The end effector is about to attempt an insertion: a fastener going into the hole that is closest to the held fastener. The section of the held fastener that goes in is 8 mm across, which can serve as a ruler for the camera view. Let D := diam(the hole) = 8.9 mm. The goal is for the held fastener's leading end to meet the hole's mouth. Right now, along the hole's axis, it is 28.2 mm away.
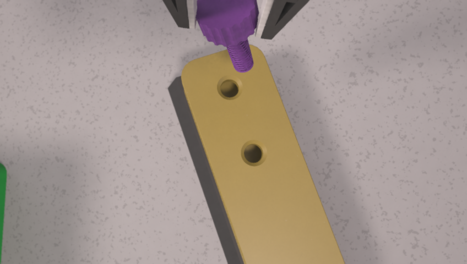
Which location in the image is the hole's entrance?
(229, 87)

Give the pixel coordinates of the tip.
(243, 64)

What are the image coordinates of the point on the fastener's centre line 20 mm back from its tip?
(232, 28)

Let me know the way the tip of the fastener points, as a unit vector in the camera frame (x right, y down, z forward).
[0.22, 0.41, 0.89]

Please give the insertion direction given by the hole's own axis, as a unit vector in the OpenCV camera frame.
[-0.08, 0.16, 0.98]

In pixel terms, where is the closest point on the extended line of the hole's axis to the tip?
(234, 65)

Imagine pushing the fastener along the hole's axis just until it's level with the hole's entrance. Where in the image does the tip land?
(237, 86)

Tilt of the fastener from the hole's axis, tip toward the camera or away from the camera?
toward

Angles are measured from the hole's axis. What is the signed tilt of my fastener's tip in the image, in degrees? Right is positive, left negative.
20°

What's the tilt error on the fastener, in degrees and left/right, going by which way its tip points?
20° right

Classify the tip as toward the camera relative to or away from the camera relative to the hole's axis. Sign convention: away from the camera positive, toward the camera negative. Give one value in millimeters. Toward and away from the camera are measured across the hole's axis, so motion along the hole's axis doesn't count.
1.5
